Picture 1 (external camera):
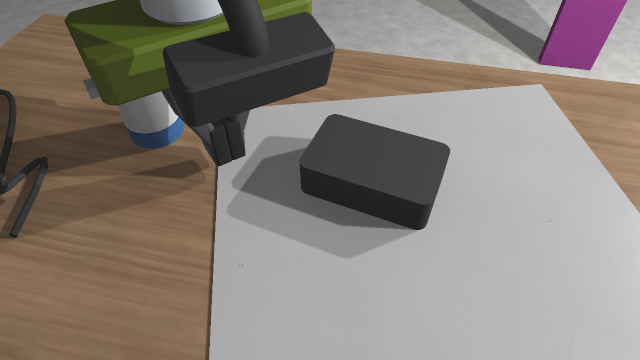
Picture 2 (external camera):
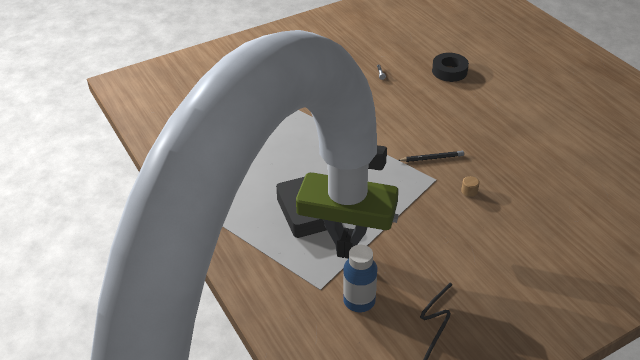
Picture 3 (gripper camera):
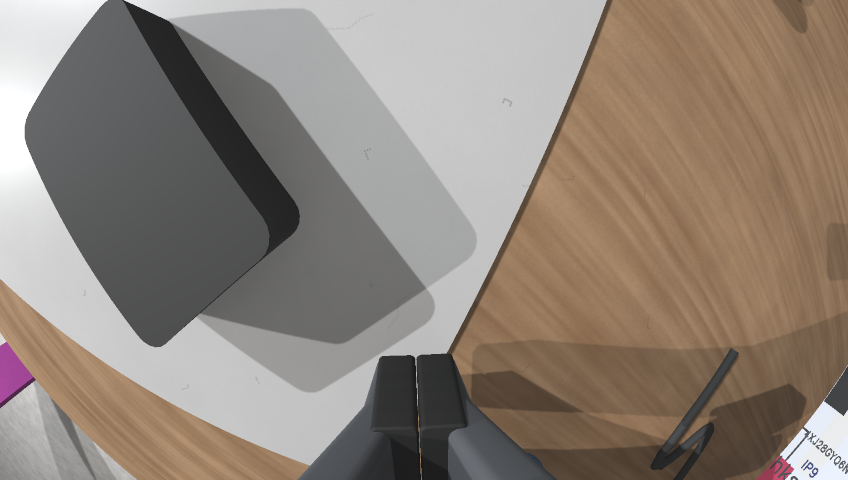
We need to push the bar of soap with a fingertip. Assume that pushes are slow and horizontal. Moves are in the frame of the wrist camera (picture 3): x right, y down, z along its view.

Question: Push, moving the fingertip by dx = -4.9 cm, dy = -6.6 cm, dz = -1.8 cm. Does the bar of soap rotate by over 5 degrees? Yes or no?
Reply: Yes

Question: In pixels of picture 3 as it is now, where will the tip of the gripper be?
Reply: (225, 150)

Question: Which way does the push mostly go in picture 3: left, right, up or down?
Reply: up

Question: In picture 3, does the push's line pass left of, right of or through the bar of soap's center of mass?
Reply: Right of it
